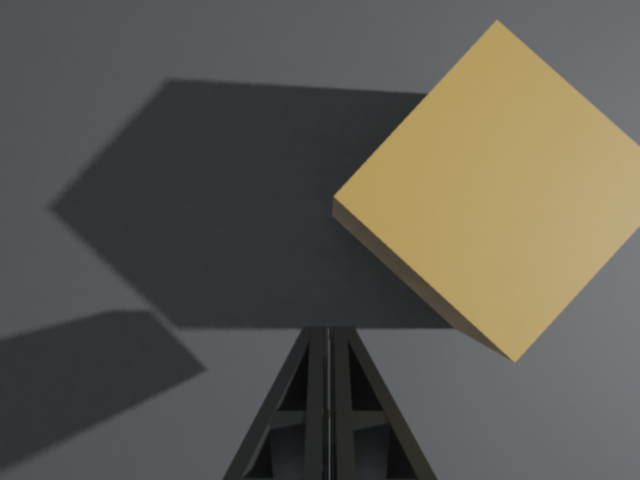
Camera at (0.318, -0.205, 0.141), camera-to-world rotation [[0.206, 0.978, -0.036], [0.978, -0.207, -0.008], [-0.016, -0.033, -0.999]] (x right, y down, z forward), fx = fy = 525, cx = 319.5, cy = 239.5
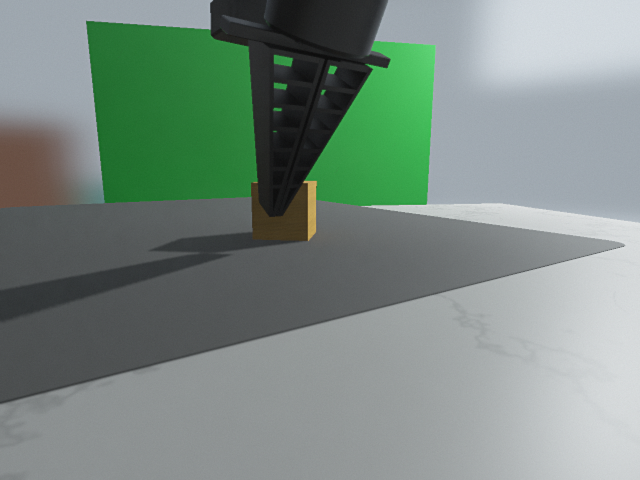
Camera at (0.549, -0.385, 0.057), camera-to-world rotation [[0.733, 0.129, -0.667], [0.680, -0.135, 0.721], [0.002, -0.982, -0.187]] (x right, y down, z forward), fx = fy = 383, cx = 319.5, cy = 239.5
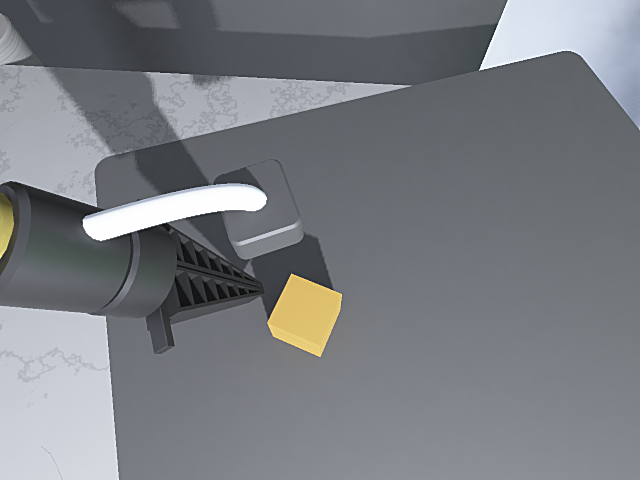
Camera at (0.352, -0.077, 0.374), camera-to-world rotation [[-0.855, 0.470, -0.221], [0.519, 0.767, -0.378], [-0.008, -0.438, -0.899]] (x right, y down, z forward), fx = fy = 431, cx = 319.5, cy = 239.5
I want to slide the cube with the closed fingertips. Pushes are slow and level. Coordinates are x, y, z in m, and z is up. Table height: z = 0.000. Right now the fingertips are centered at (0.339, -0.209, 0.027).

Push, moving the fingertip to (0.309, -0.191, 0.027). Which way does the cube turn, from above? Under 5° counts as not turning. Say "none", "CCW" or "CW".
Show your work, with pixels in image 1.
The push goes from (328, 359) to (381, 205).
In image 1, it goes mostly up.
The center of mass is at (472, 202). Projected to the push's height, it's at (478, 199).
The push's line passes left of the center of mass.
Pushing up, left of the center of mass, turns it clockwise.
Answer: CW

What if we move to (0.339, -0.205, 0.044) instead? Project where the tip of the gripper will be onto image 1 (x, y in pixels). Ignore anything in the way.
(354, 372)

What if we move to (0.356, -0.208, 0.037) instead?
(355, 451)
